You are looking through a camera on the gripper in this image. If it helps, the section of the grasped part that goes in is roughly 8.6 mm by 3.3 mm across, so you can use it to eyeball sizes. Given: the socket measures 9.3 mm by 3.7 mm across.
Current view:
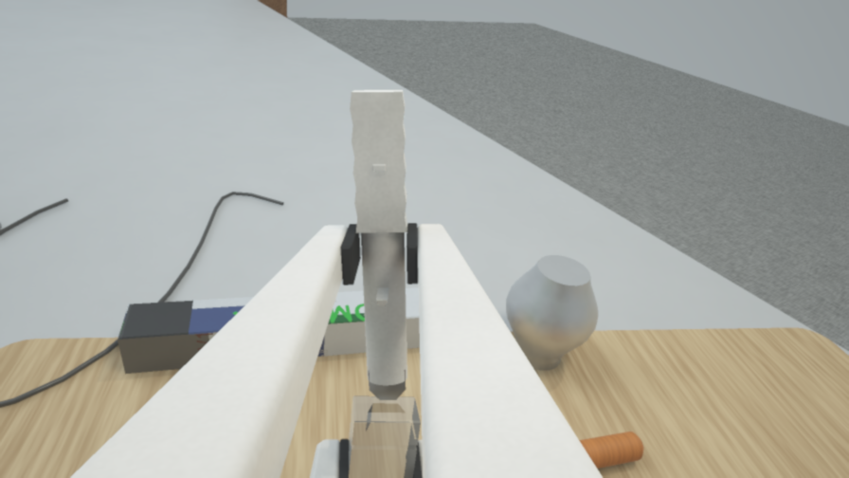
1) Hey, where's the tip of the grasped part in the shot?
(388, 398)

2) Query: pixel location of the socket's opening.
(386, 407)

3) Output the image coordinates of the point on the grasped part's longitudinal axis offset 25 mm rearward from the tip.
(384, 303)

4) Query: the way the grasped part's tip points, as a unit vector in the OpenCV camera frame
[0.01, 0.95, 0.31]

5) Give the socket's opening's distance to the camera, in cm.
13.7 cm

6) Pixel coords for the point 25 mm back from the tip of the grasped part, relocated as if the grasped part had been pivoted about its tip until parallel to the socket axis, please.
(399, 303)

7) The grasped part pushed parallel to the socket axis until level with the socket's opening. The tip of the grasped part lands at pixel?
(386, 411)

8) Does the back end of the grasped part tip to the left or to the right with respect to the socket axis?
left

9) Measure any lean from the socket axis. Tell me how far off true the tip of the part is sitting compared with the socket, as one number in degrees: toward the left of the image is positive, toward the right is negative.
-7.6°

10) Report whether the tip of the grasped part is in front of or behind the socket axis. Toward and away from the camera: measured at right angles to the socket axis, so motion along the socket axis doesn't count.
in front

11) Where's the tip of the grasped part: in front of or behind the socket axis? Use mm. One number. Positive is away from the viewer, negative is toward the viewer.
-1.6

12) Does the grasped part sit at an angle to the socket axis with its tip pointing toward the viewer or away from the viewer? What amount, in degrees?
1.0 degrees away

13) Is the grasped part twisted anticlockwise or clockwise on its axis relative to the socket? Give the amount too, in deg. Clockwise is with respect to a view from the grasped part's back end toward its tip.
7.7 degrees clockwise

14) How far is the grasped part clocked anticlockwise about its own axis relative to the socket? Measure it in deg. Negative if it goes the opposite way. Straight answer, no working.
-7.7

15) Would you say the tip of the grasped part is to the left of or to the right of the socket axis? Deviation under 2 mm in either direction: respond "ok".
ok

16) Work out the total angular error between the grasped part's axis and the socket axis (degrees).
7.6
